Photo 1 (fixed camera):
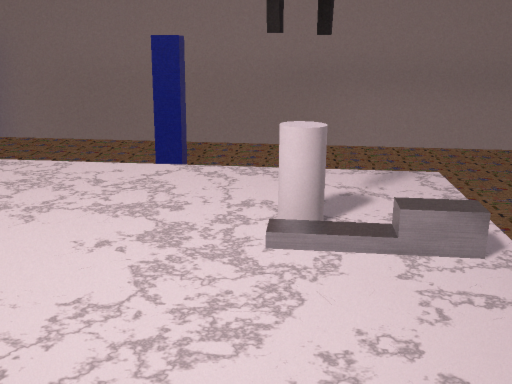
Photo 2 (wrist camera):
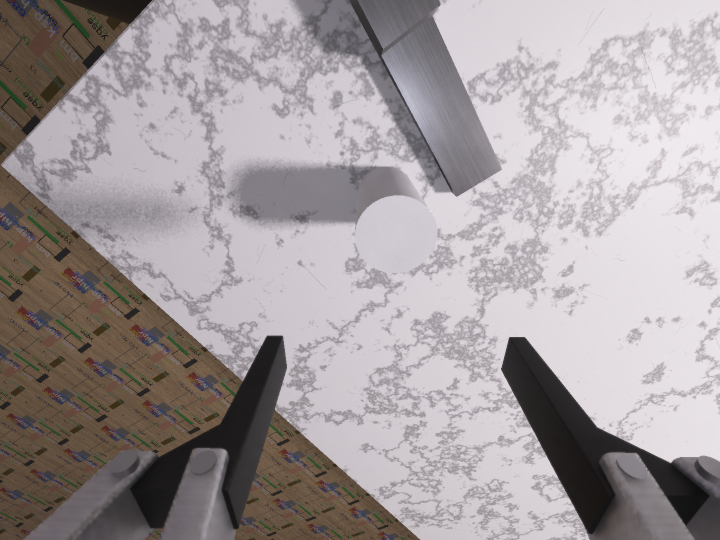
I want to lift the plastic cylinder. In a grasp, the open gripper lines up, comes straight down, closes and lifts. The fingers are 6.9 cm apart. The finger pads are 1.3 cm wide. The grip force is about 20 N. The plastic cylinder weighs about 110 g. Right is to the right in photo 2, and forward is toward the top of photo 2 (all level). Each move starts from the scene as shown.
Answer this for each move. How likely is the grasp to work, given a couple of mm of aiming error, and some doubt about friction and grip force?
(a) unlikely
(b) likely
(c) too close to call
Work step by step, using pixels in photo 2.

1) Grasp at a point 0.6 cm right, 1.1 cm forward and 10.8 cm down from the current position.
Open fingertips: (332, 216) and (448, 216)
Their height above the table: 5.7 cm
Way in: clear.
The fingers overlap it by 3.2 cm from their tips.
Width at the pads: 4.1 cm
Once gripped, the pads press on it head-on.
Weight: about 110 g
Center of mass: (389, 211), 0.1 cm horizontally from the middle of where it's gripped
The pads can hold that.
Answer: b

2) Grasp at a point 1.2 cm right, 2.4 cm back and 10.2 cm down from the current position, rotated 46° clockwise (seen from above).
Open fingertips: (359, 236) and (432, 307)
Their height above the table: 6.4 cm
Way in: a finger hits the plastic cylinder at (360, 238).
Answer: a
